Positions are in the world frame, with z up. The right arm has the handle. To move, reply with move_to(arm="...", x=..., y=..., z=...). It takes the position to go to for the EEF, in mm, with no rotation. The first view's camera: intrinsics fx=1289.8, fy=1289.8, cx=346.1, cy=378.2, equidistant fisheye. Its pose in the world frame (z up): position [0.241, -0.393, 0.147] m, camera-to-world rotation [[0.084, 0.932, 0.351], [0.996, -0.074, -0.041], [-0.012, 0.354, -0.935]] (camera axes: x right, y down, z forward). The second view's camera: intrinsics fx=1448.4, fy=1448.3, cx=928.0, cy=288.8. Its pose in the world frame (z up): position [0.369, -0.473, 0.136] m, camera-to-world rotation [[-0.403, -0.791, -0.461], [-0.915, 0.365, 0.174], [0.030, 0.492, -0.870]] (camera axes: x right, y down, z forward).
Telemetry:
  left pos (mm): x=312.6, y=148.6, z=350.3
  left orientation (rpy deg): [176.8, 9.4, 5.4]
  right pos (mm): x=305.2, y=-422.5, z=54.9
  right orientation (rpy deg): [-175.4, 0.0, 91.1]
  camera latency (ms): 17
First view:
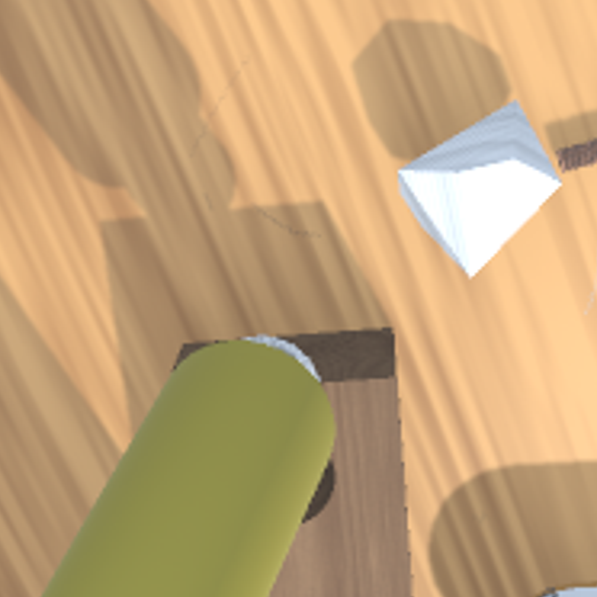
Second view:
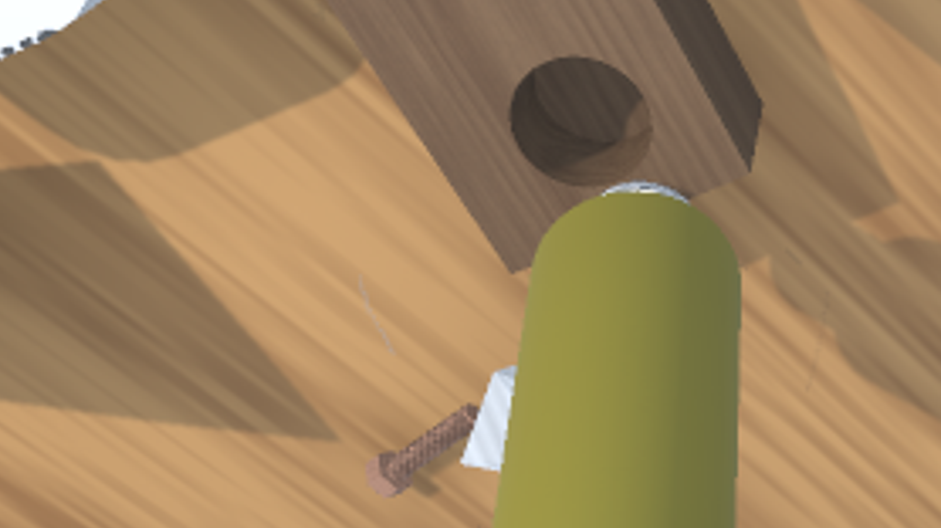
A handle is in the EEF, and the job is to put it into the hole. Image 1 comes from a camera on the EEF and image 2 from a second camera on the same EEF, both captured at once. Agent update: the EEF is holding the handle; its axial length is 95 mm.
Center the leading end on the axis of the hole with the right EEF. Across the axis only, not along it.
move_to(arm="right", x=320.8, y=-422.6, z=54.9)
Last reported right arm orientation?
[-175.4, 0.0, 91.1]
